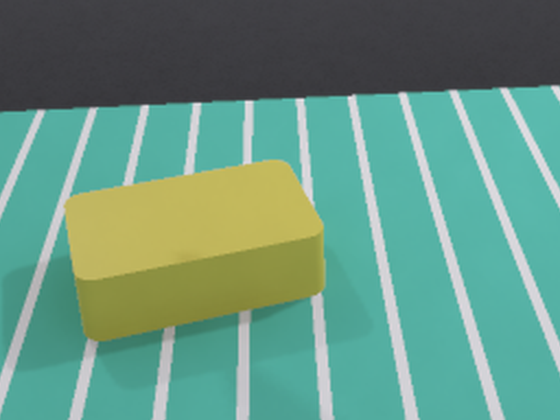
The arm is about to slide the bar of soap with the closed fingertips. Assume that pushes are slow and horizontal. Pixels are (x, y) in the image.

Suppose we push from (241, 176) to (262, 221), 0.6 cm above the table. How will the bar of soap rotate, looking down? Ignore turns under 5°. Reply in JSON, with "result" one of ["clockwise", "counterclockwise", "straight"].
{"result": "clockwise"}

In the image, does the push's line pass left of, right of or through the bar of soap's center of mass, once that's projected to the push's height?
Right of it

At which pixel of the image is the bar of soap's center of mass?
(193, 243)

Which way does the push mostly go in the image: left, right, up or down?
down
